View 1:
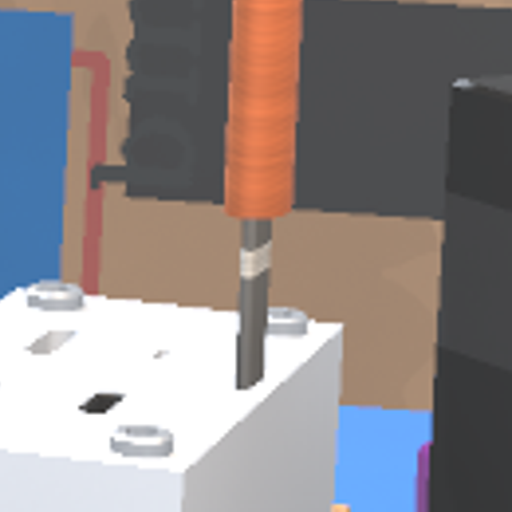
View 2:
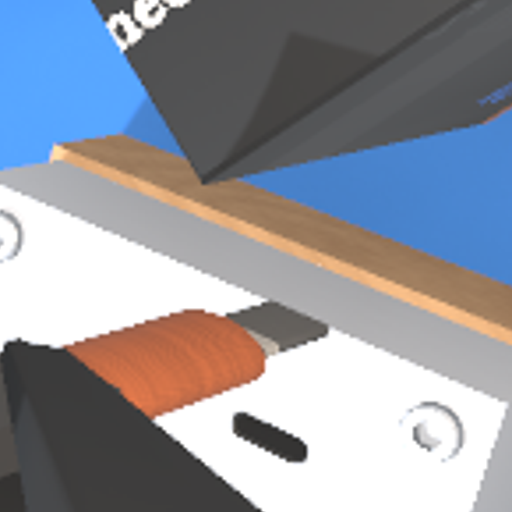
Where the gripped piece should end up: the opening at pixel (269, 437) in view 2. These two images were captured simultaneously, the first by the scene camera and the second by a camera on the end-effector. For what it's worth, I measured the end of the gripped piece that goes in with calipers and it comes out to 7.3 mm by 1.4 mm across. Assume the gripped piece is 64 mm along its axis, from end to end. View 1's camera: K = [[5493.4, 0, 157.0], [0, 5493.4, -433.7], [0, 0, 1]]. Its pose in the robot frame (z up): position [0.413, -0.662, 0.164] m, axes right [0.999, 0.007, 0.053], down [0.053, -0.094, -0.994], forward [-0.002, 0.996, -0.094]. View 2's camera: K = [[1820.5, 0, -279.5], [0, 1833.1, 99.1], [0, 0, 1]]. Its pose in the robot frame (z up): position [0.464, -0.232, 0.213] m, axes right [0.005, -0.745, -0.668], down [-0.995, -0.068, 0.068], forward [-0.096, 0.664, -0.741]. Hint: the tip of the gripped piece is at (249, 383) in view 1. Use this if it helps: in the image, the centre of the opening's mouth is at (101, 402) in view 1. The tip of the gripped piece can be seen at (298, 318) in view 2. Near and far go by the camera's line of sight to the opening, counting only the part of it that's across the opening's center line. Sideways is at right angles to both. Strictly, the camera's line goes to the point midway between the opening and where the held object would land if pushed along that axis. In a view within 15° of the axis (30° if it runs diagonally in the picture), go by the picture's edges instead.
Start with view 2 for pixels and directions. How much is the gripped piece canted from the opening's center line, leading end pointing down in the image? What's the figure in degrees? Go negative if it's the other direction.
1
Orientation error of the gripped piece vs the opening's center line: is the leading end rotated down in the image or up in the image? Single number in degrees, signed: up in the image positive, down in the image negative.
-1
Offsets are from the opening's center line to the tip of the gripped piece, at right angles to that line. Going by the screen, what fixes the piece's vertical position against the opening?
Bring it lower
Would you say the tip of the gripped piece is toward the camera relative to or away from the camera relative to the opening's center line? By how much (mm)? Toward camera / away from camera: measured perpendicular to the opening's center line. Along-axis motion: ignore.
10.7 mm toward
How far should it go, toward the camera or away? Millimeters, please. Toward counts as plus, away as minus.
-10.7 mm
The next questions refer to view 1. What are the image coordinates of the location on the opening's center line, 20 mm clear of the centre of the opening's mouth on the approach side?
(112, 195)
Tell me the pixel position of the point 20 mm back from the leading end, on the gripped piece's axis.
(259, 172)
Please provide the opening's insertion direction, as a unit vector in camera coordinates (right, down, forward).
[-0.05, 0.99, 0.09]
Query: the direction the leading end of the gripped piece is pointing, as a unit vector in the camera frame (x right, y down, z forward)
[-0.05, 1.00, 0.05]
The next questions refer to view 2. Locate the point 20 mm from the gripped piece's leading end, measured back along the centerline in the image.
(196, 352)
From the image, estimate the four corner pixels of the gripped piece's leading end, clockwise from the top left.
(268, 298), (332, 326), (328, 339), (265, 310)
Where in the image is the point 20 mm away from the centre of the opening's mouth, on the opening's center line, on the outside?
(177, 480)
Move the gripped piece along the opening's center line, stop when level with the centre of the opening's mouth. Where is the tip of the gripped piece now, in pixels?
(313, 312)
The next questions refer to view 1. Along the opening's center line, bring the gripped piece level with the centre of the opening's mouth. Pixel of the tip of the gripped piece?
(247, 421)
